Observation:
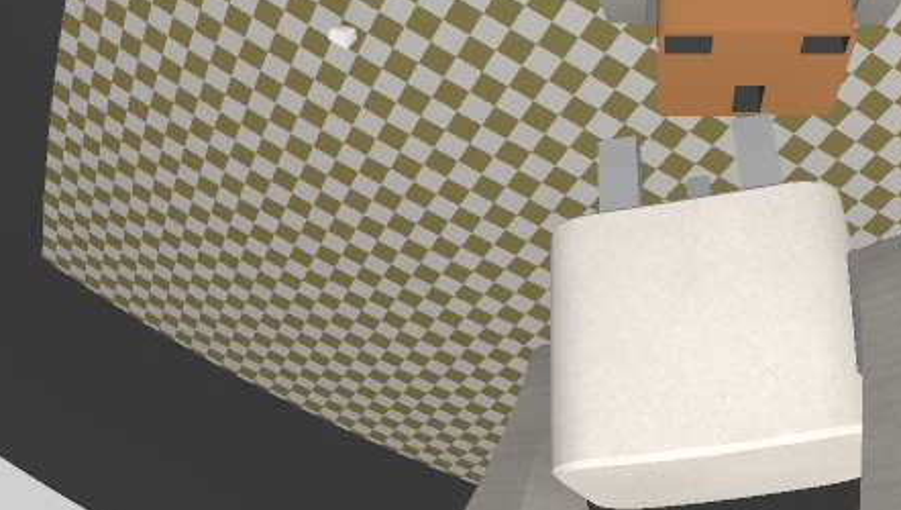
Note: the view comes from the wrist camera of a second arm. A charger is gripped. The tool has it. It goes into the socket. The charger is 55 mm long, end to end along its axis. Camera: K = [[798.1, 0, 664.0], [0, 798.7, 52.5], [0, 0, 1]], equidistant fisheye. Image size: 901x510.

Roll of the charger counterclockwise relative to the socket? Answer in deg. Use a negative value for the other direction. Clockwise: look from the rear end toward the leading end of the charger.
10
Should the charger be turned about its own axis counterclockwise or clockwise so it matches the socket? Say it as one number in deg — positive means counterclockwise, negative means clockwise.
-10
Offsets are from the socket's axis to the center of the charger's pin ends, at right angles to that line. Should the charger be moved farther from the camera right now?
No
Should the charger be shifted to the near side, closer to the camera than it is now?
Yes
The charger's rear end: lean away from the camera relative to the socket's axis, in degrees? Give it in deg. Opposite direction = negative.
-9
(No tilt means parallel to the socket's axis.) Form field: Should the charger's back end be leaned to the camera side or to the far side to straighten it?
The back end should be leaned 9° to the far side.
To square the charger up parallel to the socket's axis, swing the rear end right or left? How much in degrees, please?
5° left
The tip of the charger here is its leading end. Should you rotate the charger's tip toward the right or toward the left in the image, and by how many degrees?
Toward the right, 5°
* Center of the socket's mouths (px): (751, 76)
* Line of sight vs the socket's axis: 58°
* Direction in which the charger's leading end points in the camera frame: [-0.07, -0.73, 0.68]
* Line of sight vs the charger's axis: 55°
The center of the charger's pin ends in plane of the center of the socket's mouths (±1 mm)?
No
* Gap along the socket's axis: 12 mm
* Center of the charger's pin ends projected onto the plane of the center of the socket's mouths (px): (692, 106)
